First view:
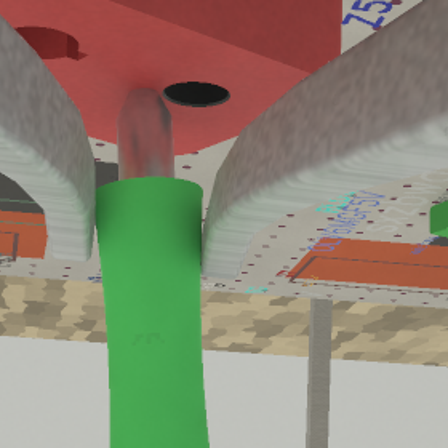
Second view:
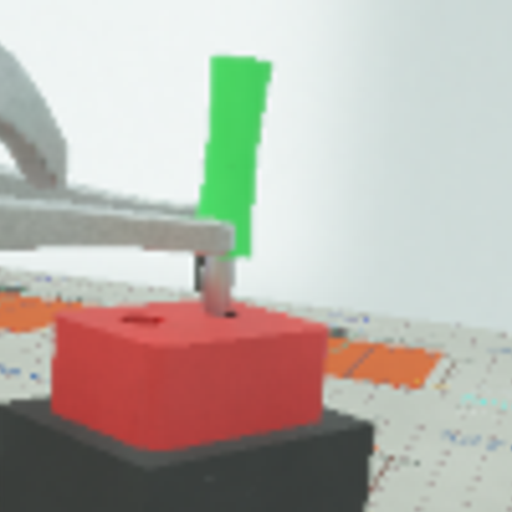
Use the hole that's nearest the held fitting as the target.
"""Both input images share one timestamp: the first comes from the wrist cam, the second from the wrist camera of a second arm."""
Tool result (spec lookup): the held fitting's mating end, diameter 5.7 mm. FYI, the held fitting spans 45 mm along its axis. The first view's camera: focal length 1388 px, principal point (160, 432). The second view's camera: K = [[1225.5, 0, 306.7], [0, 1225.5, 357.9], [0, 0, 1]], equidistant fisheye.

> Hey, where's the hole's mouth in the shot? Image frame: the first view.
(196, 94)

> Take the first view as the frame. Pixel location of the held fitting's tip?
(142, 93)

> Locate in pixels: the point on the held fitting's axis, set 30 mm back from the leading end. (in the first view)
(156, 386)

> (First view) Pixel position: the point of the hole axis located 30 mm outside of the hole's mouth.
(183, 386)

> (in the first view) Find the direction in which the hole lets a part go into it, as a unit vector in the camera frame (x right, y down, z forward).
[0.05, -0.99, 0.13]

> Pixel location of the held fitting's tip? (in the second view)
(214, 315)

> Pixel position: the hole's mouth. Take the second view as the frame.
(222, 312)

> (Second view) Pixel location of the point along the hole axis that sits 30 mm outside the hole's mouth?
(236, 144)

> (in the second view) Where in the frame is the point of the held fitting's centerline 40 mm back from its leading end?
(239, 86)

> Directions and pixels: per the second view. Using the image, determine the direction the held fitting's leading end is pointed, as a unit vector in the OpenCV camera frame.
[-0.11, 0.99, 0.12]

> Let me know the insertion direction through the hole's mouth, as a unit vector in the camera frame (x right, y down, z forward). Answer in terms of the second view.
[-0.09, 0.97, 0.21]

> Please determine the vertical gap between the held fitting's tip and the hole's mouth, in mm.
0.3 mm

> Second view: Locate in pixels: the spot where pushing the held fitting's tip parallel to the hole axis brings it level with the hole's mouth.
(214, 317)

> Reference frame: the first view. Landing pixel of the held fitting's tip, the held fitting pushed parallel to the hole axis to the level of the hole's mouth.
(143, 90)

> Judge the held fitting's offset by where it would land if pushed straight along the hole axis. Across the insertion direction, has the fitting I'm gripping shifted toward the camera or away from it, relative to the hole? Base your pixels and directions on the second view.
It has shifted toward the camera.

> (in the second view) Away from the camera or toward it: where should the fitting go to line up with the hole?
Away from it

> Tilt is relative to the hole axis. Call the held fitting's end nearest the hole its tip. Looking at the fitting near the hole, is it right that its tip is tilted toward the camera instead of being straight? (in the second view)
Yes

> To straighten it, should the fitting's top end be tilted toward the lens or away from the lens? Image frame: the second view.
Toward the lens, 5 degrees.

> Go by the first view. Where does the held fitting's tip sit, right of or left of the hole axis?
left

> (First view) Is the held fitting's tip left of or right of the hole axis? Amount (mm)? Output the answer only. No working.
left, 5.4 mm
